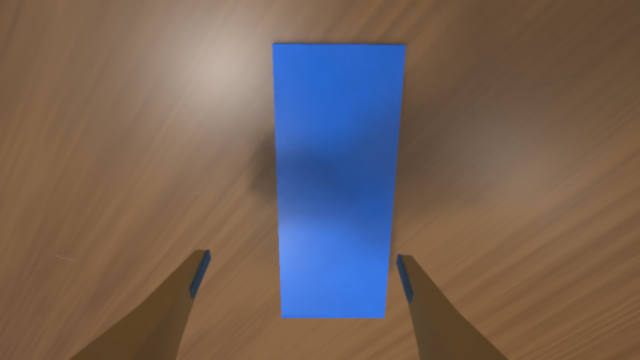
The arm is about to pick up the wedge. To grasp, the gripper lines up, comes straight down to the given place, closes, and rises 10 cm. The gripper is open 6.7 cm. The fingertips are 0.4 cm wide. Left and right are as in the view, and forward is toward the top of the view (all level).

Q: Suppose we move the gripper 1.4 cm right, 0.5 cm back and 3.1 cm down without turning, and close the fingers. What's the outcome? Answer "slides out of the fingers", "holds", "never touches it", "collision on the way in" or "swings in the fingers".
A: holds

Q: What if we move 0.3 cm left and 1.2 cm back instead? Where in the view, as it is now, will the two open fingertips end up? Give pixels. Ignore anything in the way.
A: (209, 278) and (386, 282)
